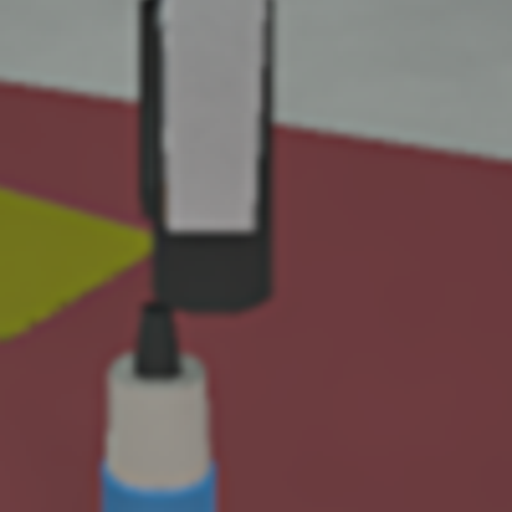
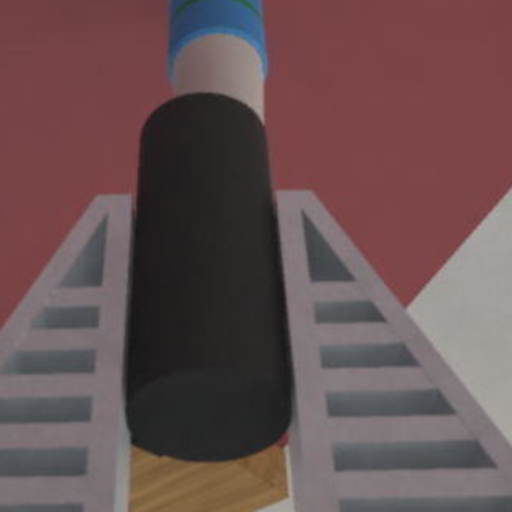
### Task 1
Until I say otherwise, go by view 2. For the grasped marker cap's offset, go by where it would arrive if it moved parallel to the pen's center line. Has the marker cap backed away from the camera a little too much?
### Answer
No
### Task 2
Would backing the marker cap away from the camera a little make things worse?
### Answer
No
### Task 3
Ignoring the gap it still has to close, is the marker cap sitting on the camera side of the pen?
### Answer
Yes
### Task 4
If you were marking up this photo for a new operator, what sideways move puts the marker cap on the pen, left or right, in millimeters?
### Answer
Right, 2.3 mm
